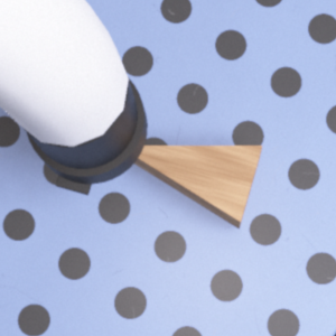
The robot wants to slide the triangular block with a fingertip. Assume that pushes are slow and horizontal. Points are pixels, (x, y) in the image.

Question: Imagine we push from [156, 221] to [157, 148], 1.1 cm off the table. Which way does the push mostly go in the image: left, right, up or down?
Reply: up

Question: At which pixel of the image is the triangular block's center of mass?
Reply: [207, 176]

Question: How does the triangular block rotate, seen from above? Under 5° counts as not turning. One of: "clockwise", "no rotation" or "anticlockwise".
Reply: clockwise
